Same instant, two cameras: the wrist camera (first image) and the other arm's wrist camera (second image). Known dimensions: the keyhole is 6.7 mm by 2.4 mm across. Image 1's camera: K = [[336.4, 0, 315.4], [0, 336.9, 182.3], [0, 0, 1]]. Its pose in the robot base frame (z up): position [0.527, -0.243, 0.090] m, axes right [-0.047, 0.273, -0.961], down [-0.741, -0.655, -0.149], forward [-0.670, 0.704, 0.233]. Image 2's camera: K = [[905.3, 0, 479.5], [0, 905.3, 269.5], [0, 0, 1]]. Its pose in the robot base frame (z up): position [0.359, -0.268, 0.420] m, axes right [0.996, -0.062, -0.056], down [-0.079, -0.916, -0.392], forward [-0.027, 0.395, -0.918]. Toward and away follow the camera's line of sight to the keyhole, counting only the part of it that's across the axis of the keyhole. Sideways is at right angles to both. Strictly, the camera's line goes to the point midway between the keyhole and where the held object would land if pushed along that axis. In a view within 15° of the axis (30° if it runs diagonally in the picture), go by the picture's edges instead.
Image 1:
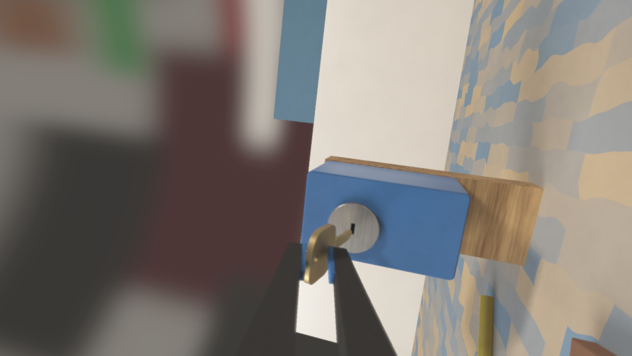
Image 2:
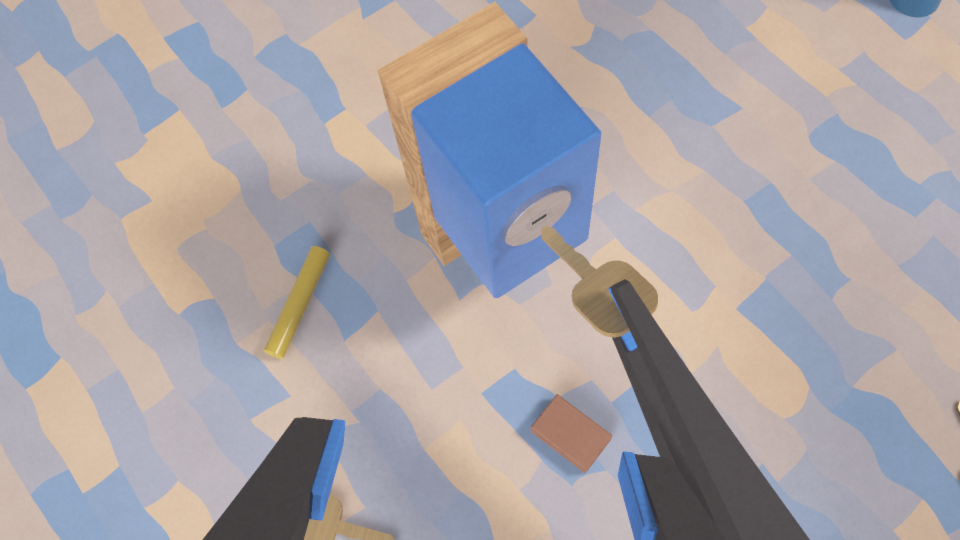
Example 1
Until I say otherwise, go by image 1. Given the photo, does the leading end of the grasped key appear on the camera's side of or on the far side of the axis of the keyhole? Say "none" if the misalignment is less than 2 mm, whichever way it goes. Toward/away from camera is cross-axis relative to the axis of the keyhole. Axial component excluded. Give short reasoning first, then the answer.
Image 1: tip at [350, 232], keyhole at [352, 228]
Image 2: tip at [543, 228], keyhole at [539, 219]
Let g be the gap along the axis, d the offset away from image 1's camera, and s the offset to the right in image 1
s ≈ -0.2 mm
In image 1 it looks 2.7 mm out along the axis: 0.35 g + 0.94 d = 2.7
In image 2 it looks 3.7 mm out along the axis: 0.93 g - 0.2 d + 0.3 s = 3.7
Solving: g = 4.3 mm, d = 1.3 mm
Answer: none

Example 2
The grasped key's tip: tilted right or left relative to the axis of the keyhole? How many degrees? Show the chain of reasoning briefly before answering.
Tip at [350, 232]
50 mm back along its center line: [311, 259]
If it were straight, that would be at [331, 270]
The difference has a component of 23.0 px left
At about 2.3 px/mm, that's 23.0 / 2.3 = 10.0 mm
Its rear end leans asin(10.0 / 50) = 12° that way, so its tip points right
Answer: right, 12°
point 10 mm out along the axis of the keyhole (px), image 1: [349, 234]
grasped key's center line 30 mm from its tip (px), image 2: [594, 278]
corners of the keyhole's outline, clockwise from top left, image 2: [531, 222], [546, 213], [546, 216], [531, 225]
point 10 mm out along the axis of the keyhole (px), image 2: [554, 238]
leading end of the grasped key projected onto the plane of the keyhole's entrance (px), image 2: [536, 220]
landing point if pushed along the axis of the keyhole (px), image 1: [351, 230]
